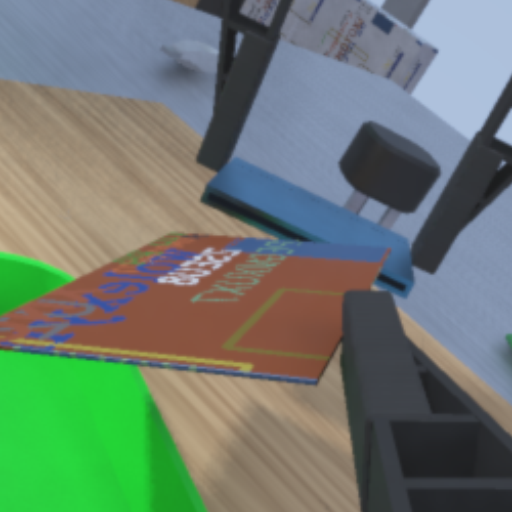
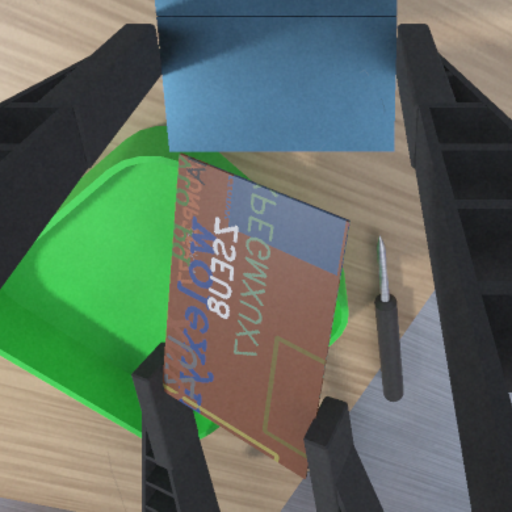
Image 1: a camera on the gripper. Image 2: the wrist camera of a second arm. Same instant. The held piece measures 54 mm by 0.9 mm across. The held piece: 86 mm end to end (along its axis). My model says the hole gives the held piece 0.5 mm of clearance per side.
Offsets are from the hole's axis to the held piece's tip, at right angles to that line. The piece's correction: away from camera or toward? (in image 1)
Away from the camera.
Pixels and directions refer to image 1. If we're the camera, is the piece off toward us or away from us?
toward us
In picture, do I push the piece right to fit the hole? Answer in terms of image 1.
Yes
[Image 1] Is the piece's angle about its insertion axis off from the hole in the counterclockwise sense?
Yes.
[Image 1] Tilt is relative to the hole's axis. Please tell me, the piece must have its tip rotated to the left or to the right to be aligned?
To the left.
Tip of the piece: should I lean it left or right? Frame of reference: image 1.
Left.
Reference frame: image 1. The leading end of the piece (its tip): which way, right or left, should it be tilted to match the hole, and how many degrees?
Left, 8.6°
